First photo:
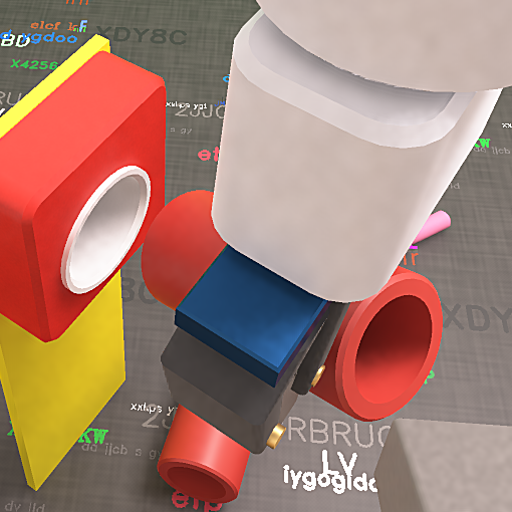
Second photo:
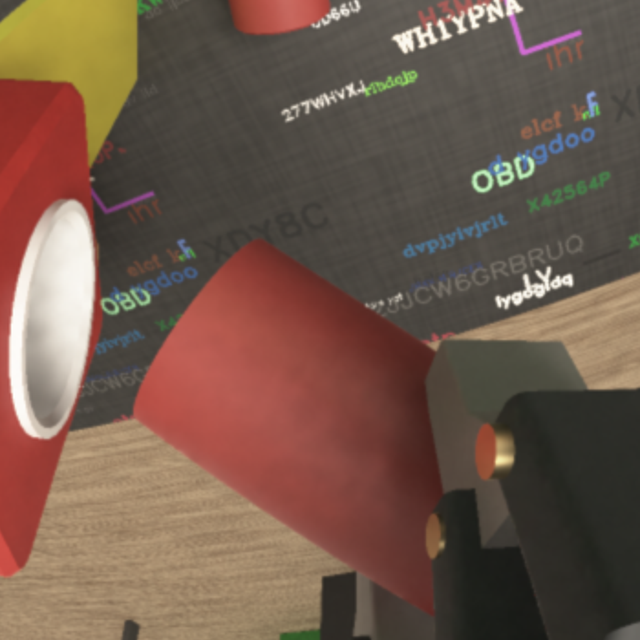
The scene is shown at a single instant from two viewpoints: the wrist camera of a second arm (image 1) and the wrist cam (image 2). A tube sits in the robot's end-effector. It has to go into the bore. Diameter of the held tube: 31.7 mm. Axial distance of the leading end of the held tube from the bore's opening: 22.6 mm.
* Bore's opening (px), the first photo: (110, 231)
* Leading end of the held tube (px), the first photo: (190, 249)
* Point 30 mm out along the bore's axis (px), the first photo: (203, 285)
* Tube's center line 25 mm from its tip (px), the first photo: (255, 280)
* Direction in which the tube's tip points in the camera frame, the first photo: [-0.56, -0.21, 0.80]
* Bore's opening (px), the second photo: (63, 320)
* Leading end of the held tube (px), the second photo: (202, 331)
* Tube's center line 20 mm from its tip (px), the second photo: (318, 410)
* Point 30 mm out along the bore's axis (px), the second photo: (253, 342)
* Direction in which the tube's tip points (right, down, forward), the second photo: [-0.81, -0.52, 0.26]
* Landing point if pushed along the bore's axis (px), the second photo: (52, 313)
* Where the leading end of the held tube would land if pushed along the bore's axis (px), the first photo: (121, 210)
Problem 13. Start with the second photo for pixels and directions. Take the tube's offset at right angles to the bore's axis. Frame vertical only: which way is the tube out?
Toward the top
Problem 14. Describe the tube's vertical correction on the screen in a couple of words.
Move it down
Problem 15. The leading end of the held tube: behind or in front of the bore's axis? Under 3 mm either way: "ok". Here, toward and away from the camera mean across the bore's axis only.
In front
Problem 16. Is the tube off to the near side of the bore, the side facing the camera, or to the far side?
near
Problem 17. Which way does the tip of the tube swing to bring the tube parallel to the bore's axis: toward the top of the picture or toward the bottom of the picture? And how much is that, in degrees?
Down, 28°
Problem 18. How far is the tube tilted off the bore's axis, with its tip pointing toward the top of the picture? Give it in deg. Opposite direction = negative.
28
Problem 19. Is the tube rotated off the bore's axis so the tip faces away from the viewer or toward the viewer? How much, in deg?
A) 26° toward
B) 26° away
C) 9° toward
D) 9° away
D
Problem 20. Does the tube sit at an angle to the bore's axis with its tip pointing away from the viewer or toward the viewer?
Away
